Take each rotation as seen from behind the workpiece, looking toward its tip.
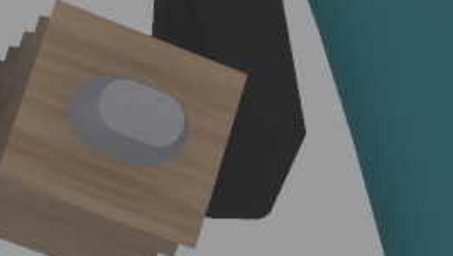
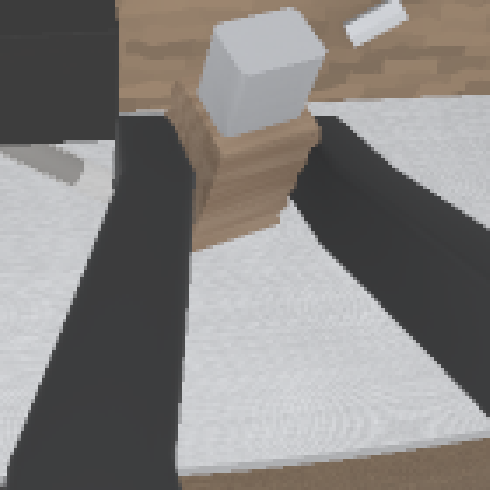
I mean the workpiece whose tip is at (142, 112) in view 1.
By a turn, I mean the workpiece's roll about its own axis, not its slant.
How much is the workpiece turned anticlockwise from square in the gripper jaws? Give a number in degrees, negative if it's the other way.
18

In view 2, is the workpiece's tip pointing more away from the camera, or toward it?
away

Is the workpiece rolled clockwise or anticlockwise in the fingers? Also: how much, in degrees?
anticlockwise, 18 degrees
